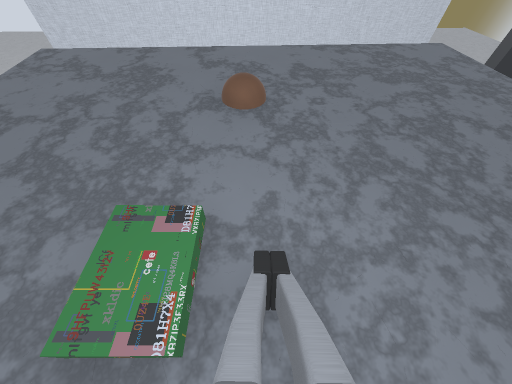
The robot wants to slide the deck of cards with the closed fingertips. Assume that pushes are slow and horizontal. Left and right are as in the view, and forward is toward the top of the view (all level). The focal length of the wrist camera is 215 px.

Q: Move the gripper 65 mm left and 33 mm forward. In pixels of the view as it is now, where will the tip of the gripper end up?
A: (179, 223)

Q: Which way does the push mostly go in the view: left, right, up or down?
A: left

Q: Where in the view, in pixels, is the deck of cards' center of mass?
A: (144, 269)

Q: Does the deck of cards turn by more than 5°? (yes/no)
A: yes

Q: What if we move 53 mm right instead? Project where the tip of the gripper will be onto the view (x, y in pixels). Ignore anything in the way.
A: (349, 268)
